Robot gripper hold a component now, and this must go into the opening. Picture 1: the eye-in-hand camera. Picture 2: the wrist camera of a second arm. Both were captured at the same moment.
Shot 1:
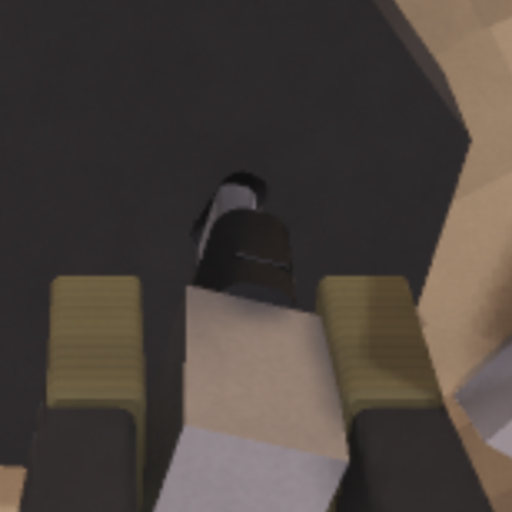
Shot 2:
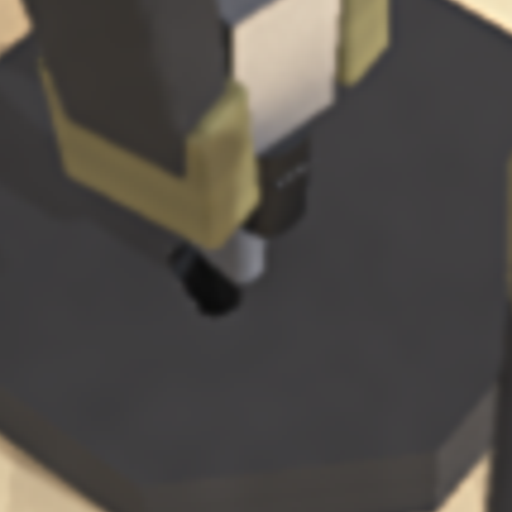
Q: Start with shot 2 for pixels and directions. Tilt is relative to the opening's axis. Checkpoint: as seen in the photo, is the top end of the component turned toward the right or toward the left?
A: right

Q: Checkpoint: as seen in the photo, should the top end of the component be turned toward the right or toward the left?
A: left

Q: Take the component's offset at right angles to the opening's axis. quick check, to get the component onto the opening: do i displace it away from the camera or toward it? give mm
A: away from the camera, 1.2 mm

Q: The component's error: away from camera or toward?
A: Toward the camera.

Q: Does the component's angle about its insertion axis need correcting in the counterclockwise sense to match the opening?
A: No.

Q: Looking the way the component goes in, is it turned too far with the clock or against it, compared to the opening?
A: Against it

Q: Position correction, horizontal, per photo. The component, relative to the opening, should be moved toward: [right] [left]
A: Left

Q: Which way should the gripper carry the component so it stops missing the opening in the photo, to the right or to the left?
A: It should carry it to the left.

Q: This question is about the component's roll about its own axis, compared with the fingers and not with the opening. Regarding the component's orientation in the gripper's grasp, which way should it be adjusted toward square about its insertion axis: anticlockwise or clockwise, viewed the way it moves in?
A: Anticlockwise

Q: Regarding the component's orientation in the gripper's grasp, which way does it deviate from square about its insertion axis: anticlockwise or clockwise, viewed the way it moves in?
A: Clockwise
